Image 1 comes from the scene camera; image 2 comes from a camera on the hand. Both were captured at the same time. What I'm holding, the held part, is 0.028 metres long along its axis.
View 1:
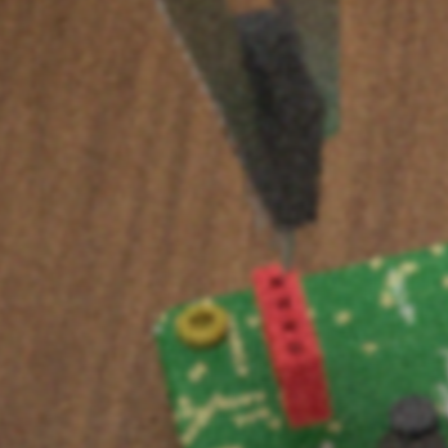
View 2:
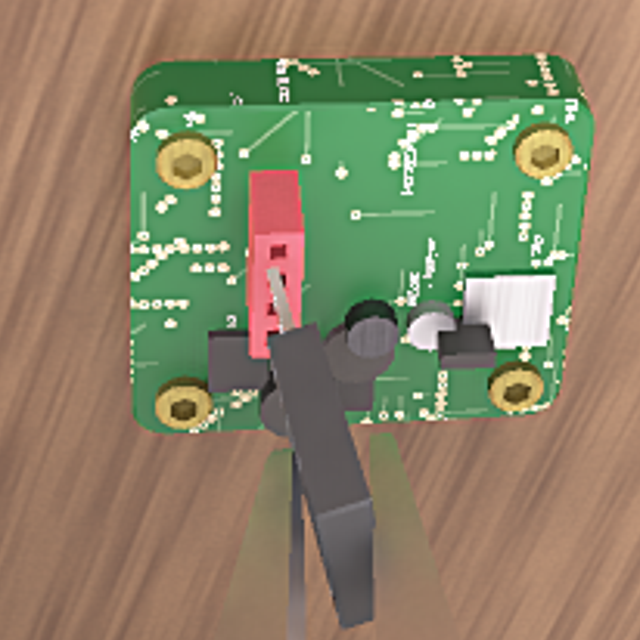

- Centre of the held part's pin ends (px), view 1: (267, 236)
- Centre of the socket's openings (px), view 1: (286, 313)
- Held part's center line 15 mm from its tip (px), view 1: (273, 143)
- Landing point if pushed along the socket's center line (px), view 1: (276, 284)
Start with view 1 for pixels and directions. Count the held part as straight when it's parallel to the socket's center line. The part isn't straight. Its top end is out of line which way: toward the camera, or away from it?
toward
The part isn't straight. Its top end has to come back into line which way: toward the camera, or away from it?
away
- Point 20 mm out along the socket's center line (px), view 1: (263, 185)
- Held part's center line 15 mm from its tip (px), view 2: (318, 437)
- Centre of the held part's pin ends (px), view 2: (281, 311)
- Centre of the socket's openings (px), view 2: (277, 296)
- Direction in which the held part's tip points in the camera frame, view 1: [-0.13, 0.62, 0.78]
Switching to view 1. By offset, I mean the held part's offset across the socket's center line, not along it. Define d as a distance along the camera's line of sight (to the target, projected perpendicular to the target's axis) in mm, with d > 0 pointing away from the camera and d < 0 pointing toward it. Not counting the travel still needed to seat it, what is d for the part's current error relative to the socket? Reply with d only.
5
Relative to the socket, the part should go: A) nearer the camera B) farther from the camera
A
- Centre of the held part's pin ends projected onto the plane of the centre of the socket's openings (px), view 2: (276, 258)
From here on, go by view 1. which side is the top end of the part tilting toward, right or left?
right
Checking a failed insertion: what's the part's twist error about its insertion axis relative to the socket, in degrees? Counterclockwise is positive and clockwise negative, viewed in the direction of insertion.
11°
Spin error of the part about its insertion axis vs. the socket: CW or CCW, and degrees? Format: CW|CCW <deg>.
CCW 11
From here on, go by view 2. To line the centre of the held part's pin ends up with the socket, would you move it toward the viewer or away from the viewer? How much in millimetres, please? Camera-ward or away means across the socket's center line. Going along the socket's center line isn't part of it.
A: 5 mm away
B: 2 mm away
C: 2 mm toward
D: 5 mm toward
A
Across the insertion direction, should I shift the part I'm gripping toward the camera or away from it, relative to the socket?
I should shift it away from the camera.
